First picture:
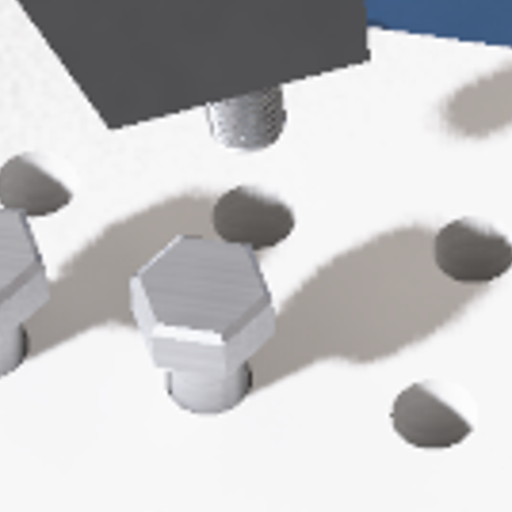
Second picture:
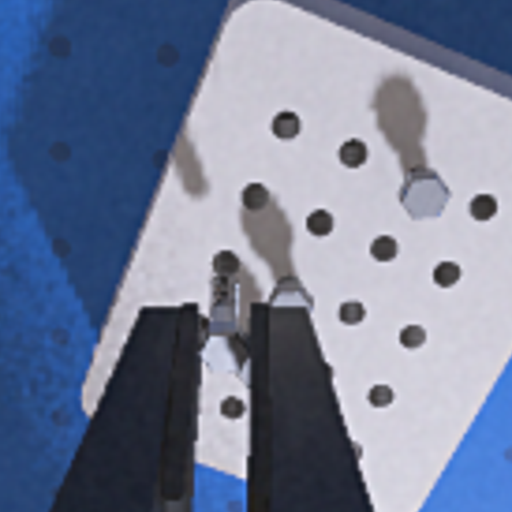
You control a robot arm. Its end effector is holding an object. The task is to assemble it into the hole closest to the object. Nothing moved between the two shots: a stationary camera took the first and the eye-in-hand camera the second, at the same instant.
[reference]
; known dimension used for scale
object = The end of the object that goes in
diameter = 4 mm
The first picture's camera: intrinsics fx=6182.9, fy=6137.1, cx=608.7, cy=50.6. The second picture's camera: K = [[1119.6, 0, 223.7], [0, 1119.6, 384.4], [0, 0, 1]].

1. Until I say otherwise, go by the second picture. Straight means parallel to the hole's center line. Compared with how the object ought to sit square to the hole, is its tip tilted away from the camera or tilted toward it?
Toward it
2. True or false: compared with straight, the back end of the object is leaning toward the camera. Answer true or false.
false
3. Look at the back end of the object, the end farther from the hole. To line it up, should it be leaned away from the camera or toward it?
Toward it
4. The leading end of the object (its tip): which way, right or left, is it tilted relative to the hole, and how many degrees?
Left, 2°
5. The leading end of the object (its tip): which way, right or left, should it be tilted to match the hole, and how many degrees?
Right, 2°
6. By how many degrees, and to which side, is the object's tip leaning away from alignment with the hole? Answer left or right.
2 degrees, left
